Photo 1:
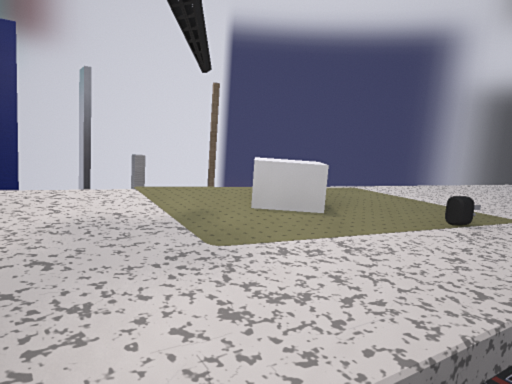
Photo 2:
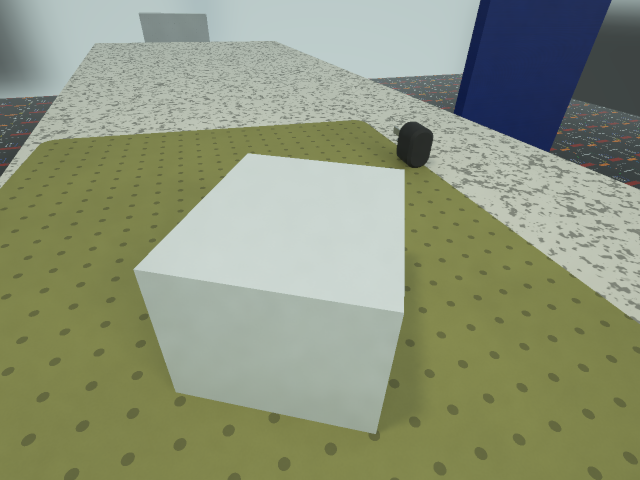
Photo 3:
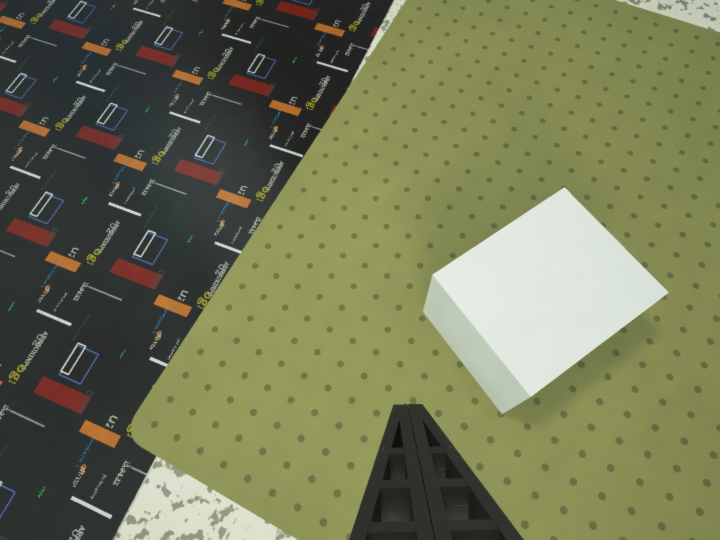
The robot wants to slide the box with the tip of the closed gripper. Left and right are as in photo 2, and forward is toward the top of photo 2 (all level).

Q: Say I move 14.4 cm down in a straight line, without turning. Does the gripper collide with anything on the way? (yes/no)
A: no
